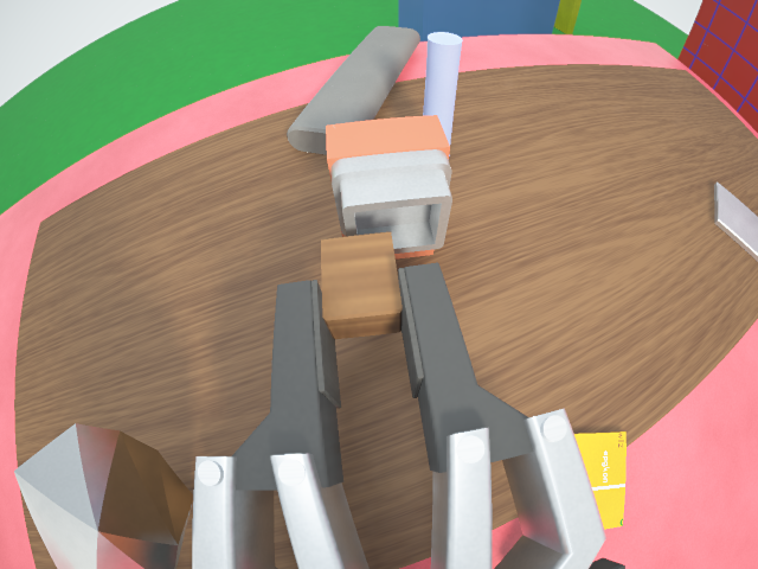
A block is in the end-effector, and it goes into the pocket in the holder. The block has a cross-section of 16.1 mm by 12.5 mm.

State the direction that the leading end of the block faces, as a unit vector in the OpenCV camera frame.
[-0.10, -0.88, 0.47]
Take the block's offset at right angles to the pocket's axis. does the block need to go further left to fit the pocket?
no
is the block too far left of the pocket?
yes
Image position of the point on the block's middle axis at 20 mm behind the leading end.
[365, 326]
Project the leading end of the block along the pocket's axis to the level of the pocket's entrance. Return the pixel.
[356, 235]
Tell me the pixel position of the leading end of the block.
[358, 249]
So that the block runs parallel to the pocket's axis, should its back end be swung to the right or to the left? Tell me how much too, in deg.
right, 1°
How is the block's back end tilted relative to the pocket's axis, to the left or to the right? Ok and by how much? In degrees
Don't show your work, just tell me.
left, 1°
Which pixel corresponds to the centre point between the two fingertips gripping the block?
[361, 296]
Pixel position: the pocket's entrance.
[397, 229]
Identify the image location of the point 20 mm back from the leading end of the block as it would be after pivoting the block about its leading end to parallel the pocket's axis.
[366, 325]
